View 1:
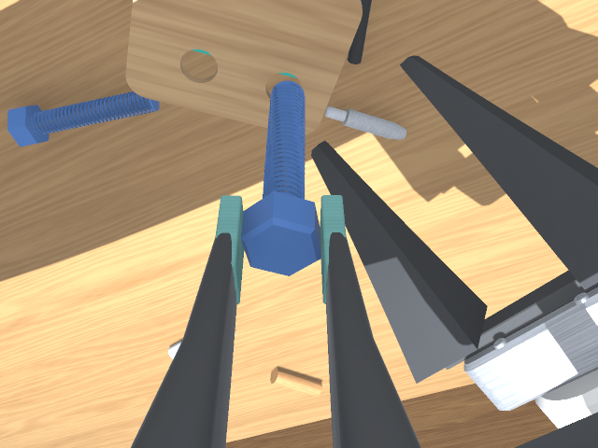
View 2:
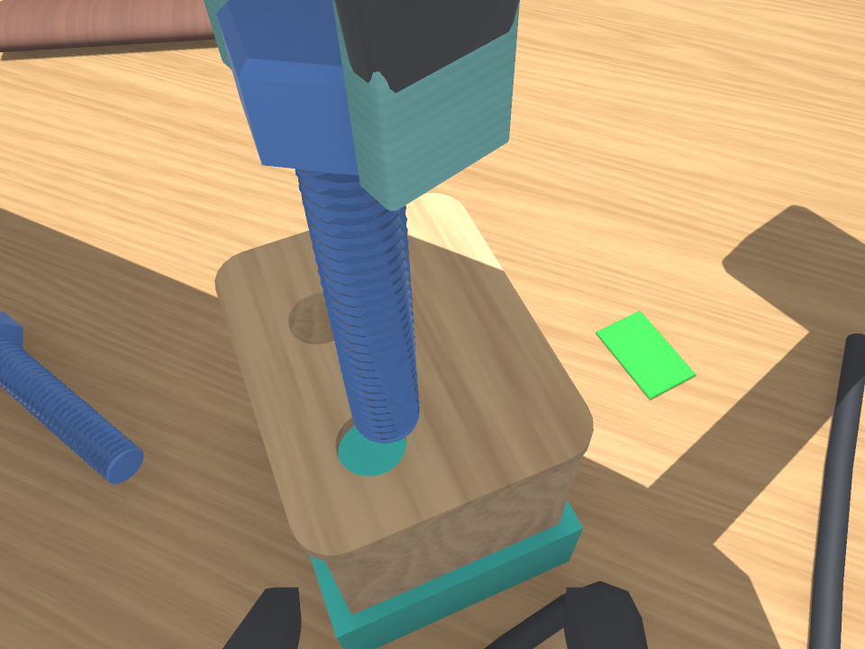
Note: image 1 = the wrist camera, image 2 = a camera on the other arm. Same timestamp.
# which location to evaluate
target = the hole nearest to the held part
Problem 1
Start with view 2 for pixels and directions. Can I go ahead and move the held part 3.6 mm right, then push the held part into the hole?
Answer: Not yet. That move goes the wrong way. Move the held part 3.6 mm left. Then push it straight in.
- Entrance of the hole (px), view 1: (283, 88)
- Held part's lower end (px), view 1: (287, 95)
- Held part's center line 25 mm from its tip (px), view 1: (286, 137)
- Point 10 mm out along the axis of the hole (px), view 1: (283, 104)
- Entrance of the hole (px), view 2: (371, 443)
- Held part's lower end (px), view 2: (386, 414)
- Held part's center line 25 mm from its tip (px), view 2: (373, 330)
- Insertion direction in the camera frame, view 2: [0.03, 0.57, 0.82]
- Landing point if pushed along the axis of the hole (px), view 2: (390, 438)
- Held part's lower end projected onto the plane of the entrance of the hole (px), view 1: (287, 80)
